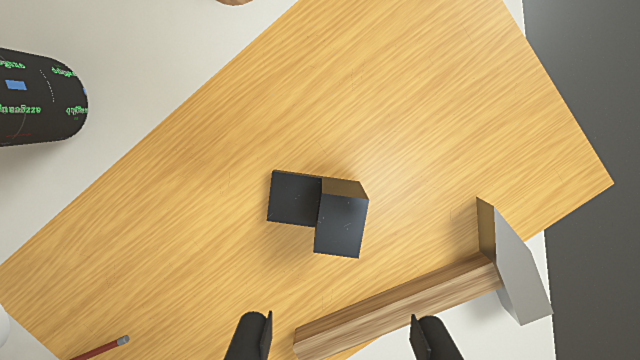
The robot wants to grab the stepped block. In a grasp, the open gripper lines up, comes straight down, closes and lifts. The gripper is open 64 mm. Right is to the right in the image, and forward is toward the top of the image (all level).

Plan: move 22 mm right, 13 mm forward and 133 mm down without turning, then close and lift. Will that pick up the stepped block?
No.
